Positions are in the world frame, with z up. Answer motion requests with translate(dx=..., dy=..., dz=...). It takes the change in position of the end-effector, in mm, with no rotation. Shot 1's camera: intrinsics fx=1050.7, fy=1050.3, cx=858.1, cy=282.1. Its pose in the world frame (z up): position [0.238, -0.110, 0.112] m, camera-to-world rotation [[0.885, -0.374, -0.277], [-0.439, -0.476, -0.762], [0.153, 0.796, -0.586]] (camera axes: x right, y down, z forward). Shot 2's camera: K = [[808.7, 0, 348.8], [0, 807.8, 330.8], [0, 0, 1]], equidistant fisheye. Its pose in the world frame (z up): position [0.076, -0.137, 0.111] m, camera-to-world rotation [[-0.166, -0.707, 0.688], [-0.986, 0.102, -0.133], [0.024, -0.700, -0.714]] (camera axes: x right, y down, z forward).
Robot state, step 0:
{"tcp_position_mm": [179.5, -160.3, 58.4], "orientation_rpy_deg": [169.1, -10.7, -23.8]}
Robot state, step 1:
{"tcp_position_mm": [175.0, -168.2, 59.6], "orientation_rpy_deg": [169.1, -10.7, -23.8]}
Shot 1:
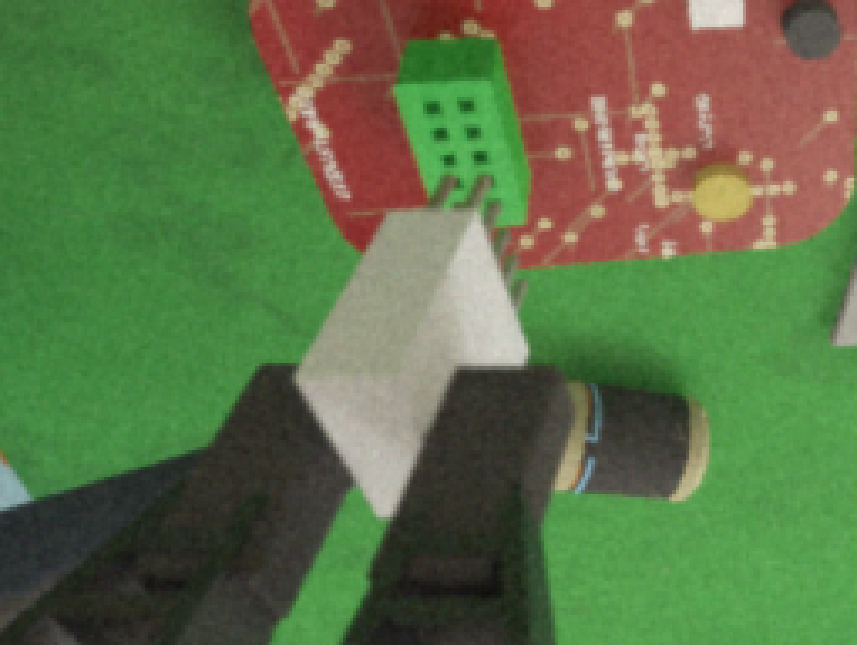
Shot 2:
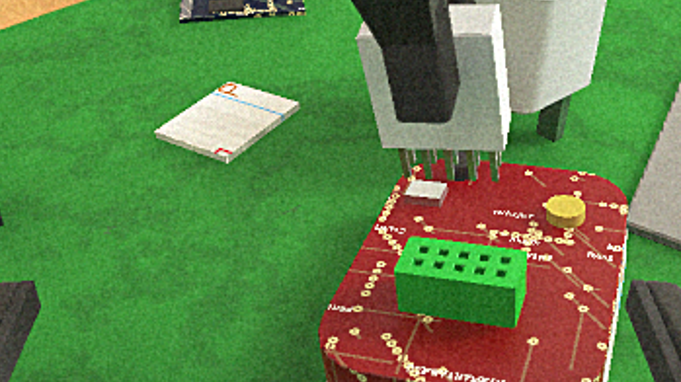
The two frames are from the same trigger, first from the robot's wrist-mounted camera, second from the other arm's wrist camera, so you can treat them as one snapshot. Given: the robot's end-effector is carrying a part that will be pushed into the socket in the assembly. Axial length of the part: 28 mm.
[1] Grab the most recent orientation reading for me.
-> [169.1, -10.7, -23.8]

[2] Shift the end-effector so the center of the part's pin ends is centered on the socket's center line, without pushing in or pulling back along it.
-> translate(dx=-4.5, dy=0.5, dz=0.3)
